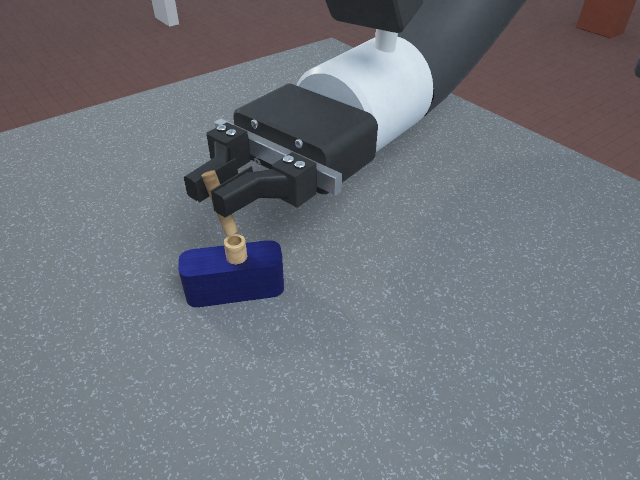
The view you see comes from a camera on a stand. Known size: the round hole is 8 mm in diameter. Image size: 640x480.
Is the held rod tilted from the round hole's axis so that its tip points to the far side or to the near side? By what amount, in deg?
Near side, 18 deg
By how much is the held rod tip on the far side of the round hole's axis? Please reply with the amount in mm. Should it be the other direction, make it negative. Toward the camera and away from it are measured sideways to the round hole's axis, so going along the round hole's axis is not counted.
1.2
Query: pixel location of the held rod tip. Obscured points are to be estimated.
[231, 231]
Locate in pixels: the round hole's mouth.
[234, 240]
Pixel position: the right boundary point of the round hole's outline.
[241, 239]
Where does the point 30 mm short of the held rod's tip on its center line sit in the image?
[211, 182]
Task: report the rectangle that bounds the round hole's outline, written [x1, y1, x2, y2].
[227, 235, 241, 245]
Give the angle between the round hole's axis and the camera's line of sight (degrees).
49 deg
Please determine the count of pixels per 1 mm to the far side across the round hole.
1.2
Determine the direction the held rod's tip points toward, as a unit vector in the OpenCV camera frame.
[0.27, 0.86, 0.44]
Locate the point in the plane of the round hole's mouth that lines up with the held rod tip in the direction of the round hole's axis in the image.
[232, 239]
